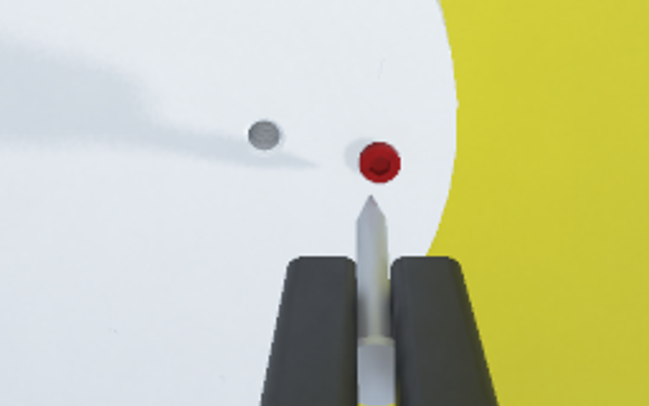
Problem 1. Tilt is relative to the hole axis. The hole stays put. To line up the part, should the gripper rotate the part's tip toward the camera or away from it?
Rotate the tip 7.3° away from the camera.
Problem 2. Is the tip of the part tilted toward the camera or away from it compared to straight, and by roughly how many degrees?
Toward the camera, 7.3°
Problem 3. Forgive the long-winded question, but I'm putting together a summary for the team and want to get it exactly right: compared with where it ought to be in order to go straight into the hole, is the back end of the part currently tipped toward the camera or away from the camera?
Away
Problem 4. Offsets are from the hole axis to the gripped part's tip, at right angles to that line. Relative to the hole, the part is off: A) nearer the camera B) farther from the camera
B
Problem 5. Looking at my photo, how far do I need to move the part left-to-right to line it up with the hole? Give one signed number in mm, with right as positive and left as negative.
-11.3 mm
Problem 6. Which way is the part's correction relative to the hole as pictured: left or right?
Left
